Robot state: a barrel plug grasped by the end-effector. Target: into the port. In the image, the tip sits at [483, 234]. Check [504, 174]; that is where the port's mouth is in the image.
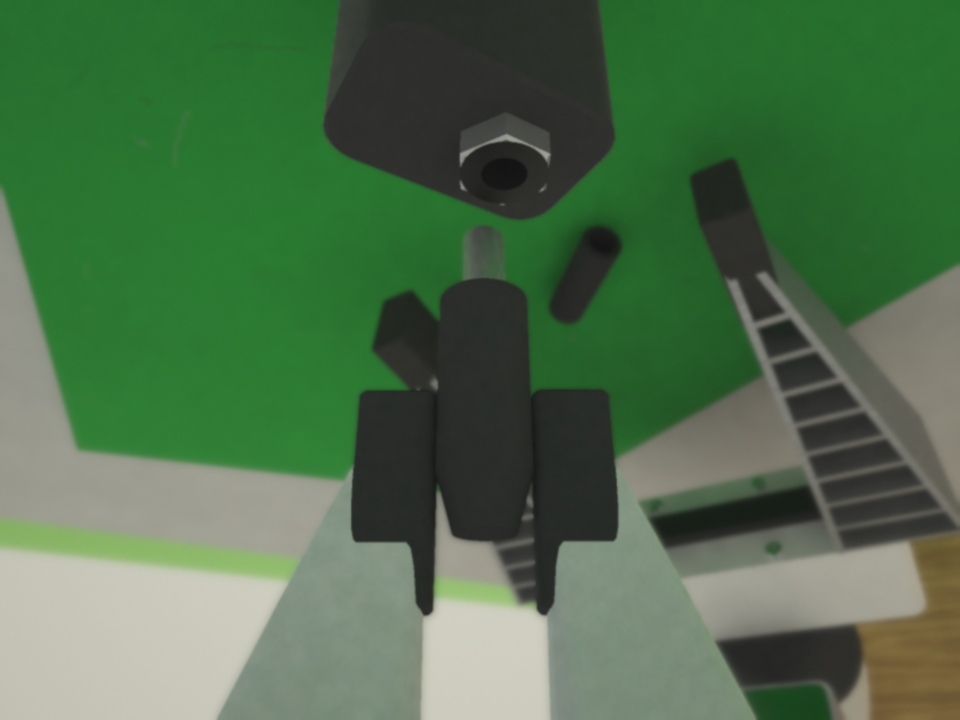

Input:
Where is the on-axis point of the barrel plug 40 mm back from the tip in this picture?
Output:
[484, 525]
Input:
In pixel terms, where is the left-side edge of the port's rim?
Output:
[481, 174]
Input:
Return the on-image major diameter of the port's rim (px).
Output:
47 px
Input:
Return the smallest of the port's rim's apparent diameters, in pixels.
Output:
32 px
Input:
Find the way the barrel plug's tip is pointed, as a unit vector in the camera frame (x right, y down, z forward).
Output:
[0.00, -0.89, 0.45]
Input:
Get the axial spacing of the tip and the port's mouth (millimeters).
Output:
2.6 mm
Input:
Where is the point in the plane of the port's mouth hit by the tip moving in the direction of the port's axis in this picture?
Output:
[483, 219]
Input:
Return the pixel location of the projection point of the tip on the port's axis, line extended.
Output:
[504, 190]
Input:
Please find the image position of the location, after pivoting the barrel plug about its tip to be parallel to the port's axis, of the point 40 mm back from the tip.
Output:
[484, 525]
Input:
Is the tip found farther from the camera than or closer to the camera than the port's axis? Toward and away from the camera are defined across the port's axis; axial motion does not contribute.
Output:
Farther
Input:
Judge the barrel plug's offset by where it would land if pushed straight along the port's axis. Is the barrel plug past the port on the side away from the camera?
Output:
Yes
